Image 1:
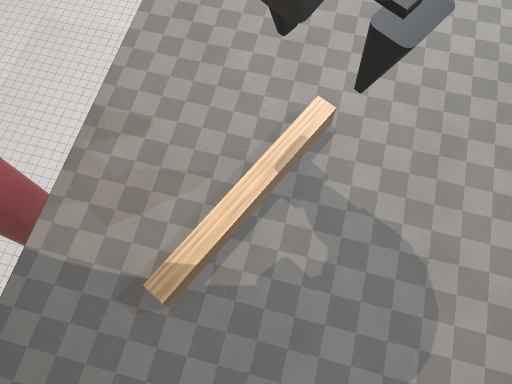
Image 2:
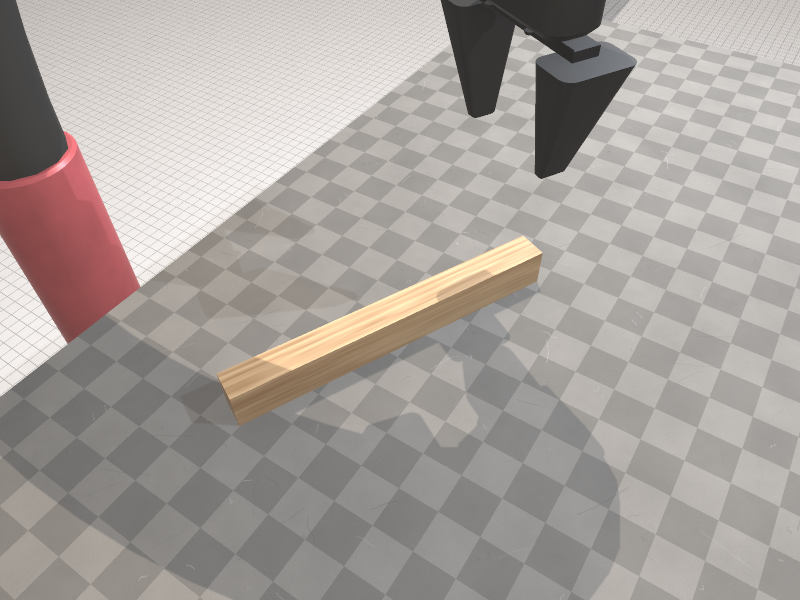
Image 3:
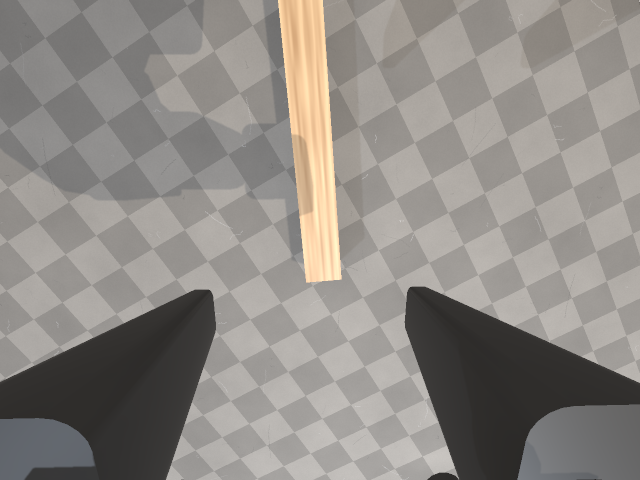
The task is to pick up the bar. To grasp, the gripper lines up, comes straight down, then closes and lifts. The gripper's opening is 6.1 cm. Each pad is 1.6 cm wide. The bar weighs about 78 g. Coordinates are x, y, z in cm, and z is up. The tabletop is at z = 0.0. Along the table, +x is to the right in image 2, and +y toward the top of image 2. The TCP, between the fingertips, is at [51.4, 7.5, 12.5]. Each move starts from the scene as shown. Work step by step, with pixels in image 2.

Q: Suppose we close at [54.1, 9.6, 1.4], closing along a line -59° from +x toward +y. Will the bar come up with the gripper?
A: Open fingertips: [503, 235] and [558, 286]
Their height above the table: 1.4 cm
Way in: clear.
The fingers overlap it by 1.3 cm from their tips.
Width at the pads: 2.0 cm
Once gripped, the pads press on it head-on.
Weight: about 78 g
Center of mass: [393, 322], 11.0 cm horizontally from the middle of where it's gripped
The pads can hold that.
Answer: Yes.

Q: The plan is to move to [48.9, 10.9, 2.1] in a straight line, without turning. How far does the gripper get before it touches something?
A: Path of the gripper's tip: [513, 141] to [455, 240]
Height above the table: 12.5 cm to 2.1 cm
After 10.6 cm, a finger hits the bar at [473, 266].
Answer: About 10.6 cm

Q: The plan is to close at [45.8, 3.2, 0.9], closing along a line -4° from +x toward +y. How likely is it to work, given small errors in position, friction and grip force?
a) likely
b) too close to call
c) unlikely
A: Open fingertips: [366, 333] and [461, 337]
Their height above the table: 0.9 cm
Way in: a finger hits the bar at [357, 310].
Answer: c
